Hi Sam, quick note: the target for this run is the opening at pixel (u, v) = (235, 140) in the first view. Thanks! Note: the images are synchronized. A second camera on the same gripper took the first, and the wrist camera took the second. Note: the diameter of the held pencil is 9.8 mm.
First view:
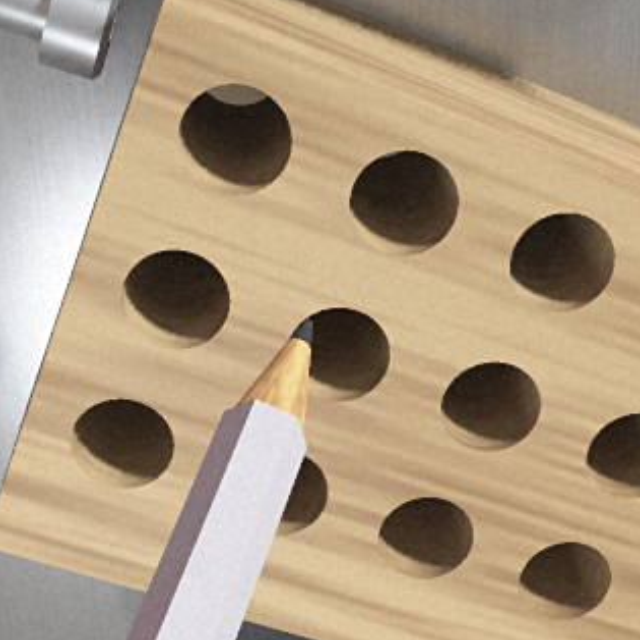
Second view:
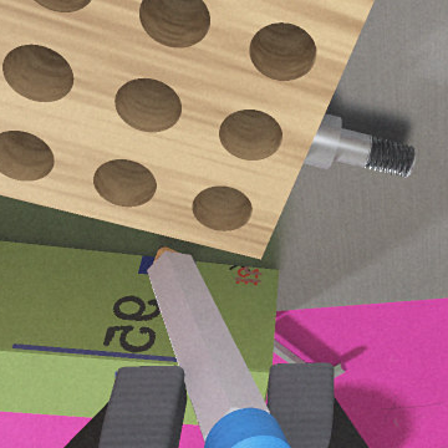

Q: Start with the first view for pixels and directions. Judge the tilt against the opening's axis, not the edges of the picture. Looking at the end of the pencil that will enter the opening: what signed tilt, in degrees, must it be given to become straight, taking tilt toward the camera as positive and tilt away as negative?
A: -23.6°
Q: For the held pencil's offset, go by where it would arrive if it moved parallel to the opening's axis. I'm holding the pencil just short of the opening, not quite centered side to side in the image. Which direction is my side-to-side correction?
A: Leftward.
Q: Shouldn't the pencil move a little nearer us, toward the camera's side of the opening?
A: Yes
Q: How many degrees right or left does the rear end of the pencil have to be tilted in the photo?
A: 18.5° right.
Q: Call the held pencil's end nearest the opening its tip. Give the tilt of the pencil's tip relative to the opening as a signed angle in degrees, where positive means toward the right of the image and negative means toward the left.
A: +18.5°
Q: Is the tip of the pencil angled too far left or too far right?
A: Too far right
